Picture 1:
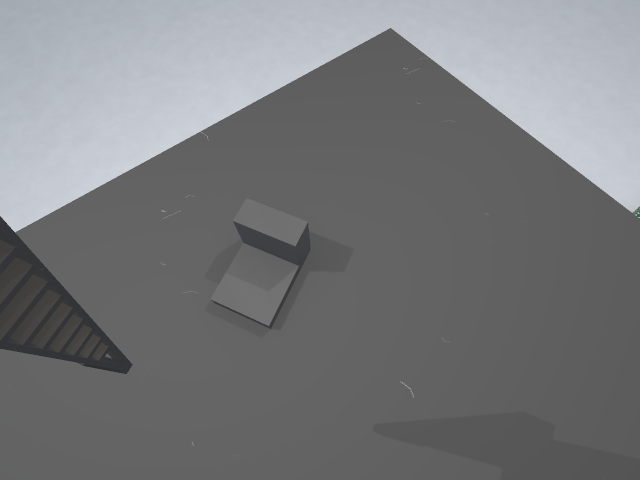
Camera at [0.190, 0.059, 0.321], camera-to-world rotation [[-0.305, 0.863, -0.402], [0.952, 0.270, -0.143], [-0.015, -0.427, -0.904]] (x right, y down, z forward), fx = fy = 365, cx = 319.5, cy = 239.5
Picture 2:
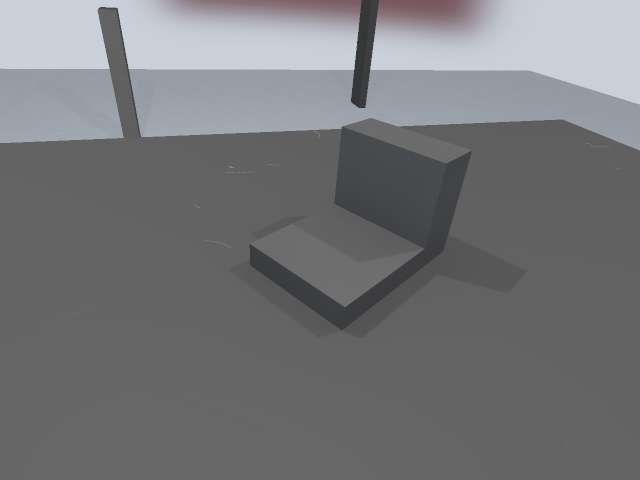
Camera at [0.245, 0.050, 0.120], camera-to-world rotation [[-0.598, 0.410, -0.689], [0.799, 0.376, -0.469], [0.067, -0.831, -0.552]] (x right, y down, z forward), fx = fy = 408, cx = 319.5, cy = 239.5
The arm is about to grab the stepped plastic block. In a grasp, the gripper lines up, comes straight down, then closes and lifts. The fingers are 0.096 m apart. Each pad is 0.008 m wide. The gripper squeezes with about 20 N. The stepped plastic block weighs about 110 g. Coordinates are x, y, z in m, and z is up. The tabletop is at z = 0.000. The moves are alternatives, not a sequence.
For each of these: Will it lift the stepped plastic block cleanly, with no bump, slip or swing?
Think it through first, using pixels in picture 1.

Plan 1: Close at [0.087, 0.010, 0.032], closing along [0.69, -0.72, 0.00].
Open fingertips: [254, 288] and [356, 242]
Their height above the table: 0.032 m
Way in: clear.
Between the pads: nothing. They close 0.006 m to the side of it.
Answer: No.

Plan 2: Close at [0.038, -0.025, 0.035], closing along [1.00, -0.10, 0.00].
Open fingertips: [263, 249] and [309, 164]
Their height above the table: 0.035 m
Way in: clear.
The fingers overlap it by 0.021 m from their tips.
Width at the pads: 0.023 m
Once gripped, the pads press on it head-on.
Weight: about 110 g
Center of mass: [268, 253], 0.013 m horizontally from the middle of where it's gripped
The pads can hold that.
Answer: Yes.

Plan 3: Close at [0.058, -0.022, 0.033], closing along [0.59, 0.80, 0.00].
Open fingertips: [254, 188] and [313, 266]
Their height above the table: 0.033 m
Way in: clear.
The fingers overlap it by 0.023 m from their tips.
They meet a corner or a slope.
That's too steep for friction to hold.
Answer: No.

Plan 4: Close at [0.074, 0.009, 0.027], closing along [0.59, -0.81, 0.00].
Open fingertips: [257, 269] and [361, 237]
Their height above the table: 0.027 m
Way in: clear.
The fingers overlap it by 0.029 m from their tips.
They only catch its edge, so the first finger pushes it aside.
Answer: No.

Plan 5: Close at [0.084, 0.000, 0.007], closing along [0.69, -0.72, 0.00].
Open fingertips: [249, 291] and [344, 247]
Their height above the table: 0.007 m
Way in: a finger hits the stepped plastic block at [246, 285].
Answer: No.
